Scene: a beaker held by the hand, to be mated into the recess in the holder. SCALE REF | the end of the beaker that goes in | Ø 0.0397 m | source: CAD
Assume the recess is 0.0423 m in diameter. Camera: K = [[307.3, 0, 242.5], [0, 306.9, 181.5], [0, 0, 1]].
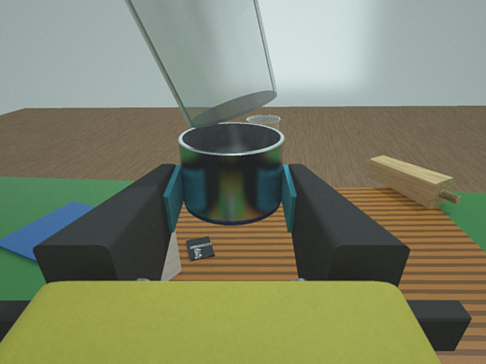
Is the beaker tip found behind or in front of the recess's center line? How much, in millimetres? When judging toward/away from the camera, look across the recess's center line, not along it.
Behind, 2.2 mm
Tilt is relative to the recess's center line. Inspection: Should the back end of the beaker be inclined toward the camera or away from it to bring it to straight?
The back end should be inclined 2° toward the camera.
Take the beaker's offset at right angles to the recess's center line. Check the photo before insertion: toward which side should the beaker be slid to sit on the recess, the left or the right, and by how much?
The left, 0.7 mm
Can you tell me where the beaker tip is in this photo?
(232, 108)
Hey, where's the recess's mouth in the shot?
(231, 135)
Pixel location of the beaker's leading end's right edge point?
(277, 92)
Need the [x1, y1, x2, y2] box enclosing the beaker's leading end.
[188, 91, 278, 128]
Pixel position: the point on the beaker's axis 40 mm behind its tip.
(196, 6)
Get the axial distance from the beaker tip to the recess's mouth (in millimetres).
11.1 mm
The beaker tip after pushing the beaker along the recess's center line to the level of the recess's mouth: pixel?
(233, 134)
